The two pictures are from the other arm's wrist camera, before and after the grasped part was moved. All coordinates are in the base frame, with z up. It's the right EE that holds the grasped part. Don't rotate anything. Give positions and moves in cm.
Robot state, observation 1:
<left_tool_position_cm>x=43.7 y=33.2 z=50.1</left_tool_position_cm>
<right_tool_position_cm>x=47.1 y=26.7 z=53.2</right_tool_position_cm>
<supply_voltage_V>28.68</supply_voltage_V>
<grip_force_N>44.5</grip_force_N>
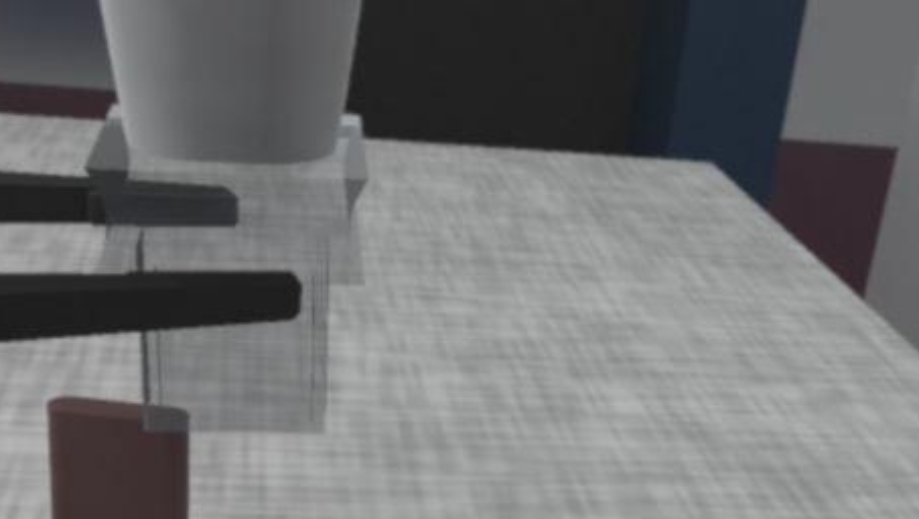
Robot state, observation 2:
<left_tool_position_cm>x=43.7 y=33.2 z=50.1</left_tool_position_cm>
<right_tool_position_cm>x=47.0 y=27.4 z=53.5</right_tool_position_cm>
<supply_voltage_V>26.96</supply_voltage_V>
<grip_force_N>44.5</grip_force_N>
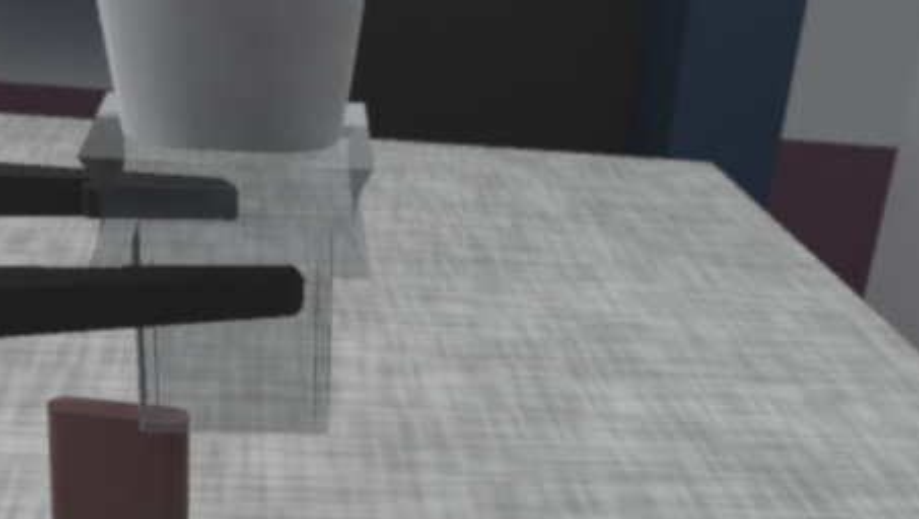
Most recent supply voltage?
26.96 V

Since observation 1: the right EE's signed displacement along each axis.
x=-0.1 y=0.7 z=0.3
